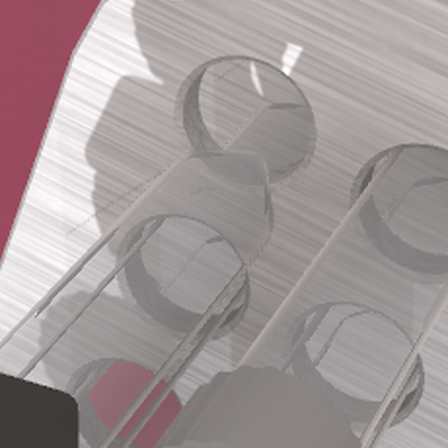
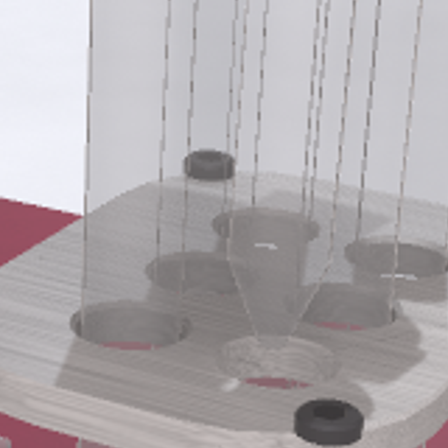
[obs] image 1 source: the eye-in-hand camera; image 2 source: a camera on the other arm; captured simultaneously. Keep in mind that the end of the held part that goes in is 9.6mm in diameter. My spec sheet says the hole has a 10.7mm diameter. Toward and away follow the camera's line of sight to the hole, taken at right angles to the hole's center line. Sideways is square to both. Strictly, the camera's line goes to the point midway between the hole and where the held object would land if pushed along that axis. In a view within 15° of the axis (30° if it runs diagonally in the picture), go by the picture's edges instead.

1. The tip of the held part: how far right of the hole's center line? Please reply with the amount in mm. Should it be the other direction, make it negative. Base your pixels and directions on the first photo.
2.5
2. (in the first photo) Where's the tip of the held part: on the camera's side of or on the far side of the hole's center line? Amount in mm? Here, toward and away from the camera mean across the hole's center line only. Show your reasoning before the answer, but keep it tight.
The first photo: tip at (252, 165), hole at (243, 125)
The second photo: tip at (271, 344), hole at (277, 361)
Let g be the gap along the axis, d the offset away from the first photo's camera, and s the offset to the right in the first photo
s ≈ 2.5 mm
In the first photo it looks 1.9 mm out along the axis: 0.5 g + 0.87 d - 0.01 s = 1.9
In the second photo it looks 1.5 mm out along the axis: 0.91 g + 0.32 d + 0.26 s = 1.5
Solving: g = 0.2 mm, d = 2.1 mm
Answer: Far side, 2.1 mm
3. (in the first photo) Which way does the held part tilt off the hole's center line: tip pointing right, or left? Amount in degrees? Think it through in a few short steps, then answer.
Tip at (252, 165)
30 mm back along its center line: (101, 338)
If it were straight, that would be at (105, 337)
The difference has a component of 2.3 px left
At about 14.92 px/mm, that's 2.3 / 14.92 = 0.2 mm
Its back end leans asin(0.2 / 30) = 0° that way
Answer: 0°
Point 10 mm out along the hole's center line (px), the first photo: (199, 175)
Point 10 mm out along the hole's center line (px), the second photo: (284, 261)
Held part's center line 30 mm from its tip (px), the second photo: (298, 33)
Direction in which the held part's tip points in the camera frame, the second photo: [-0.04, 0.90, 0.44]
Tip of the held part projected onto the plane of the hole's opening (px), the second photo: (271, 346)
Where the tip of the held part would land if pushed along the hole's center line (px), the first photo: (253, 164)
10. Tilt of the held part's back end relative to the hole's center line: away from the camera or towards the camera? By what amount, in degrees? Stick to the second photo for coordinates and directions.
0°
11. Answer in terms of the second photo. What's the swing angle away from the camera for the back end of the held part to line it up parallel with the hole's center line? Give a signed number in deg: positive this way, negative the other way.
0
